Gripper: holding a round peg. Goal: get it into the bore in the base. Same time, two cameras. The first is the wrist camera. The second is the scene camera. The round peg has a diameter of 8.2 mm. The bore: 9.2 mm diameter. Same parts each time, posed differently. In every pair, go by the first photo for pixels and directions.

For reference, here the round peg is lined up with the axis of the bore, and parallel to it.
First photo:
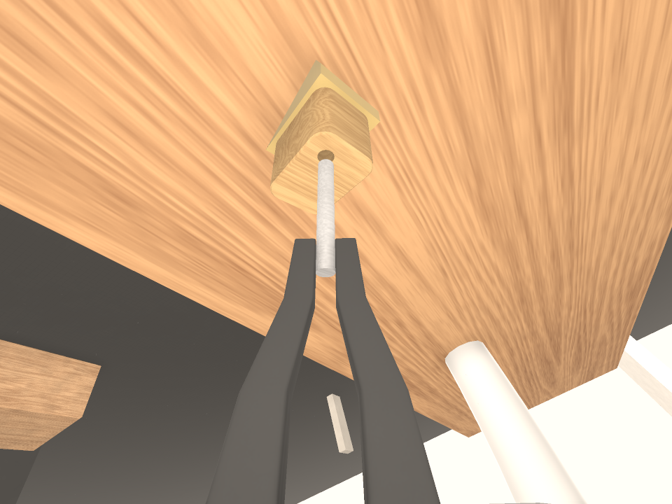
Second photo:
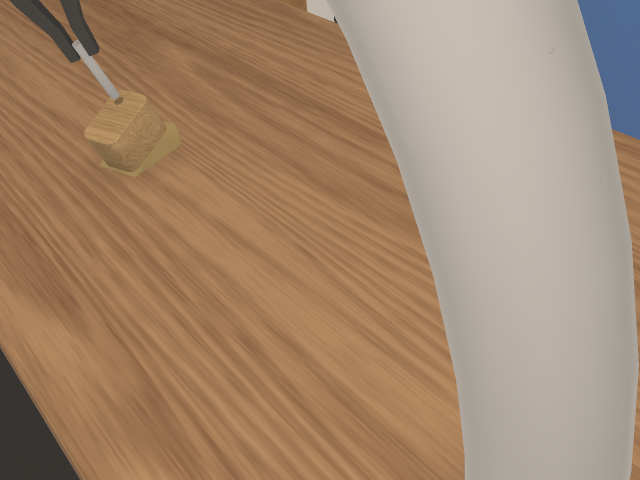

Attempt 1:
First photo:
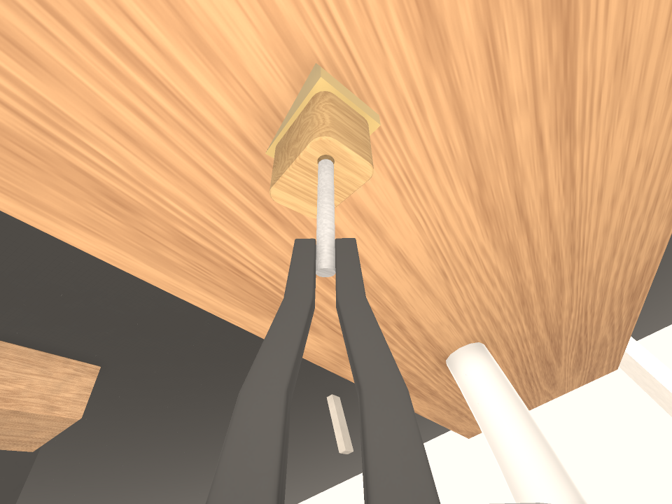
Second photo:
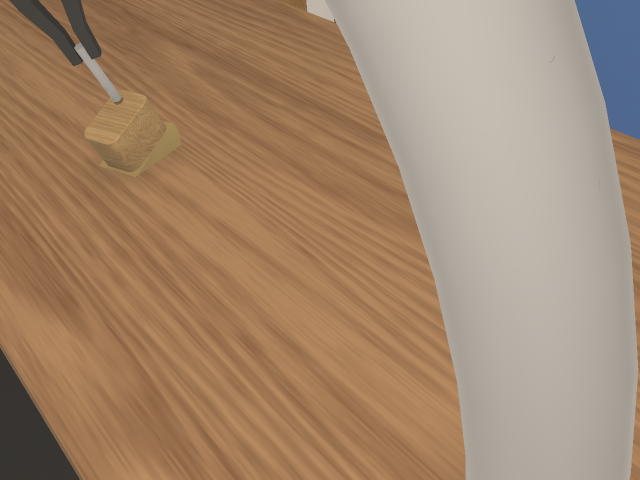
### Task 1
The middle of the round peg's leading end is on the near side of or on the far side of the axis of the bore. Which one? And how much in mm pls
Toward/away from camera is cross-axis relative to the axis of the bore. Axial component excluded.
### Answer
0.0 mm
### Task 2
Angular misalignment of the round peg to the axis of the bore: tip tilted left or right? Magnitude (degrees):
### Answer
0°
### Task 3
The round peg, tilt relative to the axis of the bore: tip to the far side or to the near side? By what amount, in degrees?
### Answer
0°
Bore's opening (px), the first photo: [325, 161]
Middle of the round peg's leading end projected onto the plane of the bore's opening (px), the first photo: [325, 161]

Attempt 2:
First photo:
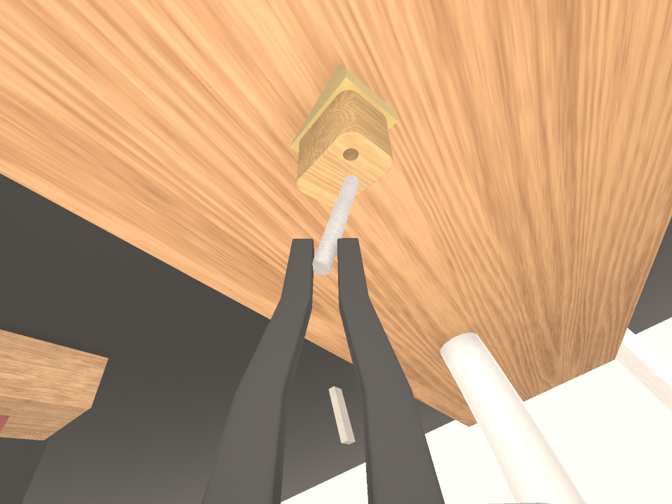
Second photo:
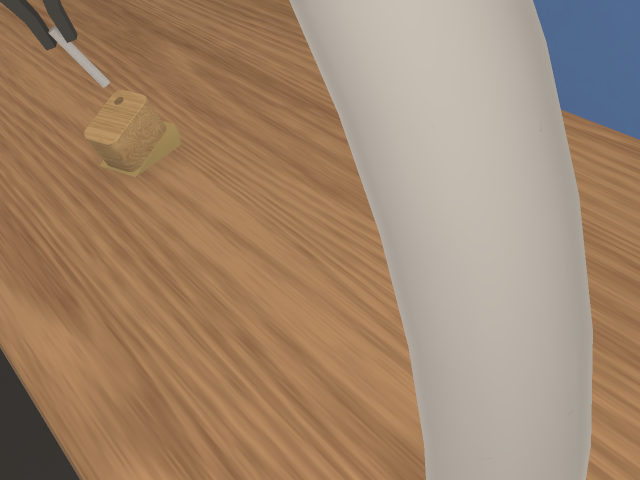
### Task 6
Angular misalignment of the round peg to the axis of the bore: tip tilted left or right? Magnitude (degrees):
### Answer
13° right
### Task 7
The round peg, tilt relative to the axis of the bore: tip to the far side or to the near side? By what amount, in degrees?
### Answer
13° to the far side
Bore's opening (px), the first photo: [350, 154]
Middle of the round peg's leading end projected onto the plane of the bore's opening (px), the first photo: [350, 154]
